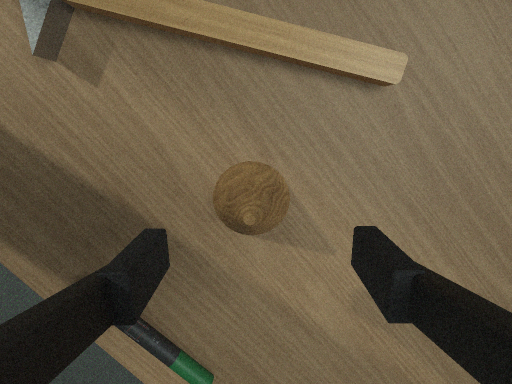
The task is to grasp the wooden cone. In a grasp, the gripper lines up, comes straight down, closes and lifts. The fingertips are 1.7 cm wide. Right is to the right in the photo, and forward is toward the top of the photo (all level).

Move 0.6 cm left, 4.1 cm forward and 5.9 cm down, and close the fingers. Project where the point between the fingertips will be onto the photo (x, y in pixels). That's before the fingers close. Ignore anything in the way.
[250, 145]

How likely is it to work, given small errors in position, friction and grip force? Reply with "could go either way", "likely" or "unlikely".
unlikely
